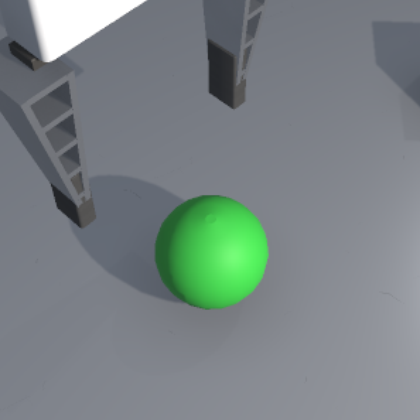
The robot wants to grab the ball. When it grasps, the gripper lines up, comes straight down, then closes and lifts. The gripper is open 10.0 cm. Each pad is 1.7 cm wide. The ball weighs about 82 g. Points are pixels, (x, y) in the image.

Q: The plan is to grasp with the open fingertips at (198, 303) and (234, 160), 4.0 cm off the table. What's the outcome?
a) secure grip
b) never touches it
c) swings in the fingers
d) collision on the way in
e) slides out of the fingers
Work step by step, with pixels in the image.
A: Way in: clear.
The fingers overlap it by 2.4 cm from their tips.
Width at the pads: 6.0 cm
Once gripped, the pads press on it about 10° from head-on.
Weight: about 82 g
Center of mass: (211, 251), 0.1 cm horizontally from the middle of where it's gripped
The pads can hold that.
Answer: a
